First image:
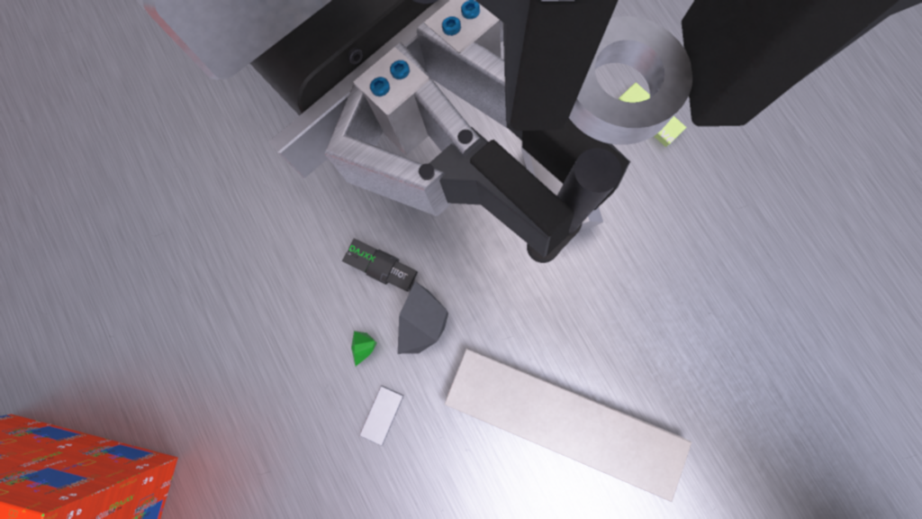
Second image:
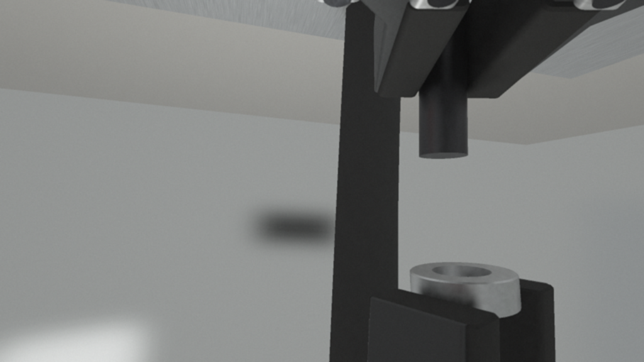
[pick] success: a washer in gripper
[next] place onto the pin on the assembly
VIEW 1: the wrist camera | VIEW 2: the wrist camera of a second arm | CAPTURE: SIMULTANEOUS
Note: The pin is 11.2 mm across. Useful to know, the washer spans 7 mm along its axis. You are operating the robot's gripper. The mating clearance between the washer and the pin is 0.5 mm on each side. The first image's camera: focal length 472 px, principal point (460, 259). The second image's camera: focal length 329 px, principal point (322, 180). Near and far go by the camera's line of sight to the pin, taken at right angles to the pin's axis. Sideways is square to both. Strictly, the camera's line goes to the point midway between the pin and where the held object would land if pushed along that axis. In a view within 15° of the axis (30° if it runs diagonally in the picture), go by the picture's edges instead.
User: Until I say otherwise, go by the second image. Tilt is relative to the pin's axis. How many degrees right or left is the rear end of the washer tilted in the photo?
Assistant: 2.8° right.
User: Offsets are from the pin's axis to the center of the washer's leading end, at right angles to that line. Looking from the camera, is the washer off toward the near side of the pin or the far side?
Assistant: Near side
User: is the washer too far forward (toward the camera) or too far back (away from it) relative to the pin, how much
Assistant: too far forward, 5 mm
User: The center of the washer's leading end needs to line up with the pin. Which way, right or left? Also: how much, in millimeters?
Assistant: 4 mm left
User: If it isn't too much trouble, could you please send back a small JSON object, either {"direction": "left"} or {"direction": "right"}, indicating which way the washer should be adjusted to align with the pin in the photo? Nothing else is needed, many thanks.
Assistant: {"direction": "left"}
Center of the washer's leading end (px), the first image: (617, 91)
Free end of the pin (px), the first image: (597, 170)
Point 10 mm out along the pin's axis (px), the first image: (609, 153)
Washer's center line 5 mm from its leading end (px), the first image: (626, 75)
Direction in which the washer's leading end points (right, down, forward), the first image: [-0.01, 0.21, 0.98]
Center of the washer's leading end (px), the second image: (460, 270)
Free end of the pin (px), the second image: (442, 156)
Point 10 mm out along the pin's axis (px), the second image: (443, 197)
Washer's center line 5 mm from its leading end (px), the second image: (462, 294)
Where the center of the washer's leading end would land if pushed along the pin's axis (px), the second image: (459, 152)
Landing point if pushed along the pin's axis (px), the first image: (584, 148)
